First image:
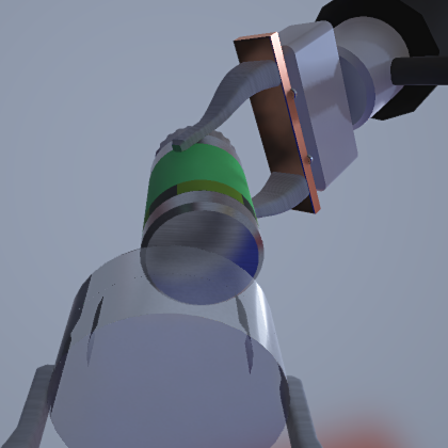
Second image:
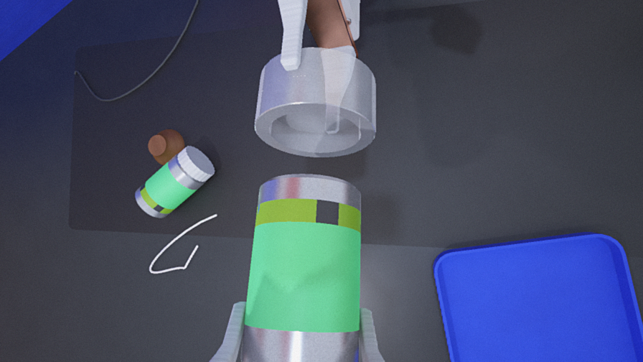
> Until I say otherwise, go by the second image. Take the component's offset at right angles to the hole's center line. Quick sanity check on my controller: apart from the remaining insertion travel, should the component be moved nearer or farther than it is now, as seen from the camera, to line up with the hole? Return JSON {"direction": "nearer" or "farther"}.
{"direction": "farther"}
